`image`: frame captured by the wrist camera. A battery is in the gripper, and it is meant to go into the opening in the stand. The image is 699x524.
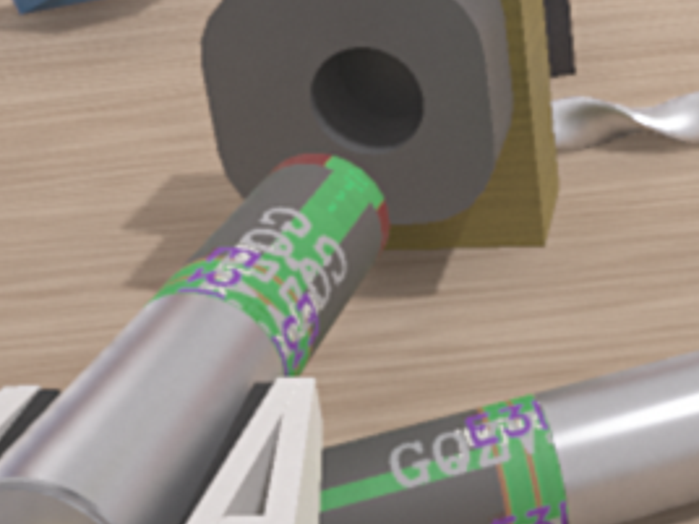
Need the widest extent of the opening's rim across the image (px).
117 px

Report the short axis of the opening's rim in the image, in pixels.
103 px

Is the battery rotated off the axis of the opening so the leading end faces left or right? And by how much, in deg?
Right, 5°

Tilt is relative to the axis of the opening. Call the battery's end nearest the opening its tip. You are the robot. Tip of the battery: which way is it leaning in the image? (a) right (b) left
a

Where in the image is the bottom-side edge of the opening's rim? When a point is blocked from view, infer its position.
(370, 154)

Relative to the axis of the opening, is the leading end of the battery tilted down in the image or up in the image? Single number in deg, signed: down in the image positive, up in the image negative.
-1

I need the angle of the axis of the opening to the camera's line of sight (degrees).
27°

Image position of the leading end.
(325, 213)

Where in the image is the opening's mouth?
(366, 101)

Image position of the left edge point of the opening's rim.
(310, 99)

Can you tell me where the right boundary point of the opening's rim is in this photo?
(424, 103)

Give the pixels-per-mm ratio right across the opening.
7.5

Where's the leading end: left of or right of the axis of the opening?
Right

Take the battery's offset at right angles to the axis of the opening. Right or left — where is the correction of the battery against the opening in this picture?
Left

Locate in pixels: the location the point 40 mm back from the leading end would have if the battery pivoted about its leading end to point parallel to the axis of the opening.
(165, 468)

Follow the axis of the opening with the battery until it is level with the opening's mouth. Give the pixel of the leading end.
(396, 101)

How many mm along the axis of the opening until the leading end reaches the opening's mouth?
31 mm
